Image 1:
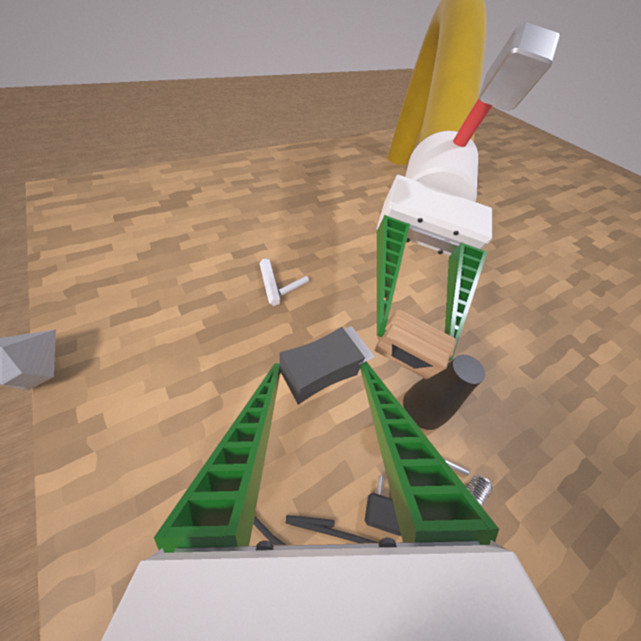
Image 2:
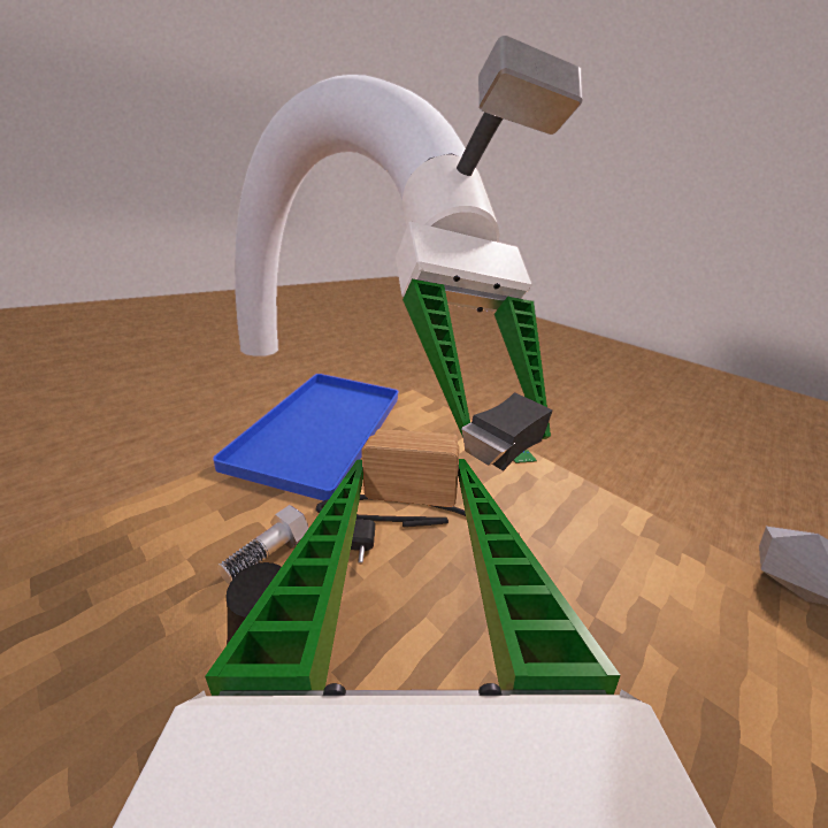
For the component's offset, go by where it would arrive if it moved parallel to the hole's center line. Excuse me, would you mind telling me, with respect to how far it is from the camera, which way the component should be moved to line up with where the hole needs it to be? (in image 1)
Farther from the camera
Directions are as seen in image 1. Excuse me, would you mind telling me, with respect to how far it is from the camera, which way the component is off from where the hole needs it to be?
Too near the camera
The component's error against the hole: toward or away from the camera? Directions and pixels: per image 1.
Toward
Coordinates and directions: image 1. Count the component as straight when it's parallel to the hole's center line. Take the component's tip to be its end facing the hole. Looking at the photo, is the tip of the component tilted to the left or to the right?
To the right.
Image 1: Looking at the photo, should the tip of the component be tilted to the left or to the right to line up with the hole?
To the left.
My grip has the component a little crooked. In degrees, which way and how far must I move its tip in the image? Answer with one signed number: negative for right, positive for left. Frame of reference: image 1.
33°
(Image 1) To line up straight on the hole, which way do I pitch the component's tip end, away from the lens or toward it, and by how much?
Toward the lens, 10°
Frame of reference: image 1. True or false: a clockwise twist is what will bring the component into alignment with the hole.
True
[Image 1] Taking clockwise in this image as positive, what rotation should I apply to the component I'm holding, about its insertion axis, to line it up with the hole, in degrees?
+10°
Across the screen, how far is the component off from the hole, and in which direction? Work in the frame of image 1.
33.0 mm to the left
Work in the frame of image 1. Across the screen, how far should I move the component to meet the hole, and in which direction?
33.0 mm to the right
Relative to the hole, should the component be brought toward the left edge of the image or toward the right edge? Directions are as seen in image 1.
It should be brought toward the right edge.
